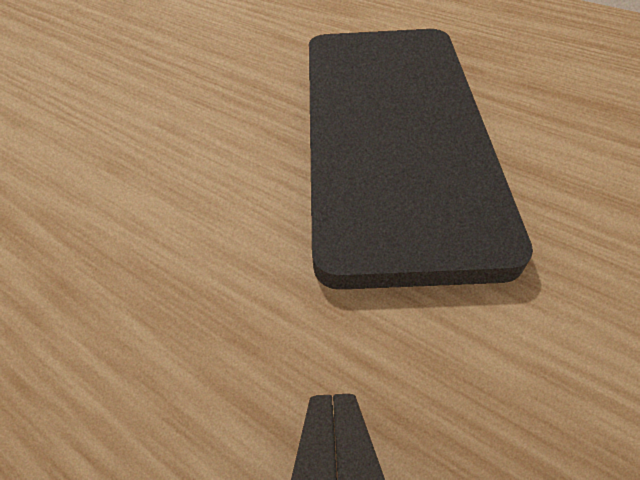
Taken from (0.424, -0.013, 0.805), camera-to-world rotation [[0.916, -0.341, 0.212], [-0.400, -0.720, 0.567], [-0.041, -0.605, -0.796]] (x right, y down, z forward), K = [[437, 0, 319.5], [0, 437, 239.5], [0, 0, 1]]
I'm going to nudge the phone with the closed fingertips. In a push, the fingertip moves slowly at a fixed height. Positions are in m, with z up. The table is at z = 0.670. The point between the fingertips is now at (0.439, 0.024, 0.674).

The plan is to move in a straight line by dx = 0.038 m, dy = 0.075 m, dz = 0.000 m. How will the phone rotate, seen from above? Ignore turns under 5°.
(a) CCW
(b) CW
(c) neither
b
